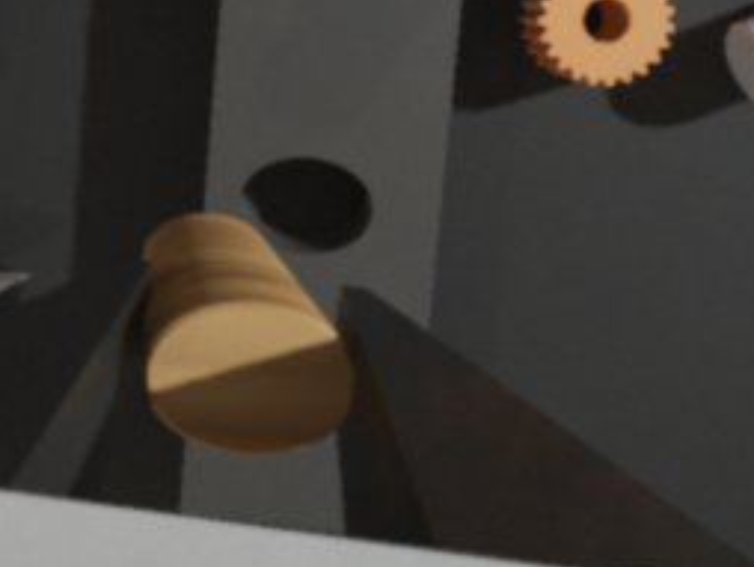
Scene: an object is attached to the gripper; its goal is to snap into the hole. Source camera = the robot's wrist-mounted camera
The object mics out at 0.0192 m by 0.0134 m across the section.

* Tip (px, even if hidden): [207, 257]
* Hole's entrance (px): [306, 205]
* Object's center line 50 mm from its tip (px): [239, 345]
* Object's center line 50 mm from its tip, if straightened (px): [172, 391]
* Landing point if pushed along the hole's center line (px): [213, 234]
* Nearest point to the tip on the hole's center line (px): [309, 226]
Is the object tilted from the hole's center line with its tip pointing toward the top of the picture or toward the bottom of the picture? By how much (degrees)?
Down, 5°
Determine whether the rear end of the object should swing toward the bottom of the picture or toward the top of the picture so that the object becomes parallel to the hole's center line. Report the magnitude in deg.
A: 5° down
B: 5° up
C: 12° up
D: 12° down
A
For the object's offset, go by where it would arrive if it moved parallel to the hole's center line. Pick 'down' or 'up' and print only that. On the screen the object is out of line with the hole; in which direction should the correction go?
up
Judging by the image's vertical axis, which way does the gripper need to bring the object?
Up
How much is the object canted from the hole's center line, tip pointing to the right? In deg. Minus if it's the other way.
-8
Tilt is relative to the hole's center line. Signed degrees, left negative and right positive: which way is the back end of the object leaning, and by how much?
+8°
